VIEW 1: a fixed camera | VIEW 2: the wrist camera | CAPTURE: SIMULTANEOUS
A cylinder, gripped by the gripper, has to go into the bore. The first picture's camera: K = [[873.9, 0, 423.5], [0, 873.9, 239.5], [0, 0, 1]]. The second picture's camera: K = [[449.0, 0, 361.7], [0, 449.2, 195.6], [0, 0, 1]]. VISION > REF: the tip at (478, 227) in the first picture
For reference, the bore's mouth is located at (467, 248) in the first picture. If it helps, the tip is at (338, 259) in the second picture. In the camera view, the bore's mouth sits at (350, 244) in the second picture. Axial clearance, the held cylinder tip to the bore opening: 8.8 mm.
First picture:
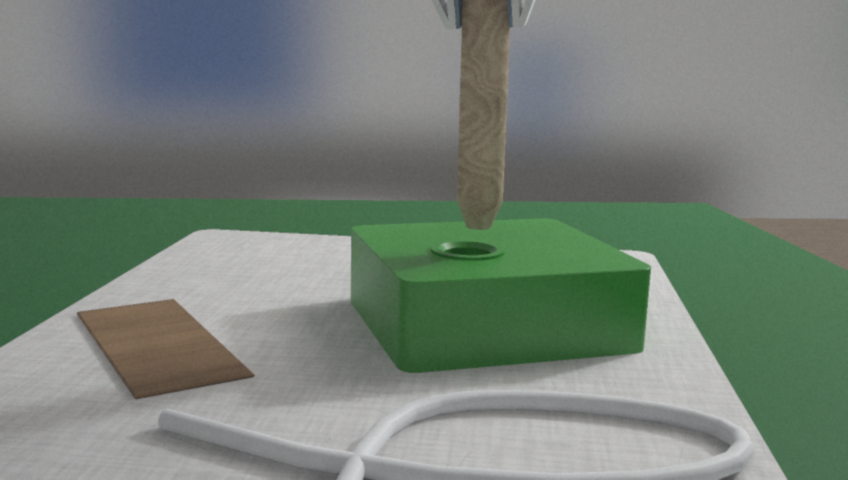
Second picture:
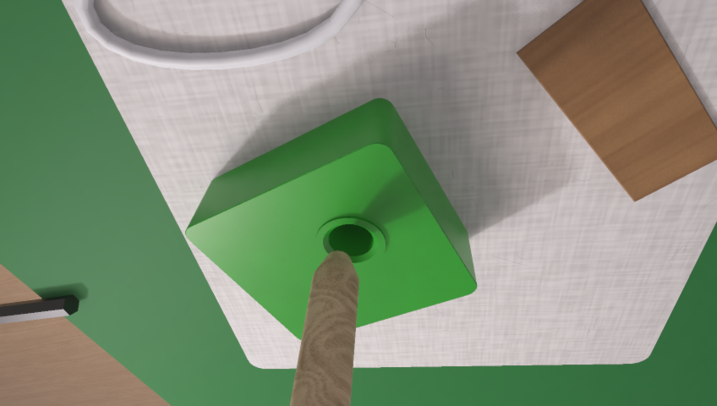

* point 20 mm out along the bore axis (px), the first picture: (469, 198)

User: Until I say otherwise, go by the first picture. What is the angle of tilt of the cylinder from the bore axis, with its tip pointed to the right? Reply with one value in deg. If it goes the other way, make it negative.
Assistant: 0

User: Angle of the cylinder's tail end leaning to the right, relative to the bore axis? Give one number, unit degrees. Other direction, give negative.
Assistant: 0
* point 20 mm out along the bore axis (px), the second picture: (346, 281)
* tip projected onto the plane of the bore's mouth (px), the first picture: (477, 249)
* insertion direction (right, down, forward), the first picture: [-0.03, 0.97, 0.23]
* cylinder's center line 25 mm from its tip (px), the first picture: (481, 163)
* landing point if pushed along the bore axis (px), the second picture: (340, 243)
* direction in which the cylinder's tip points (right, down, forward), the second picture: [0.05, -0.63, 0.77]
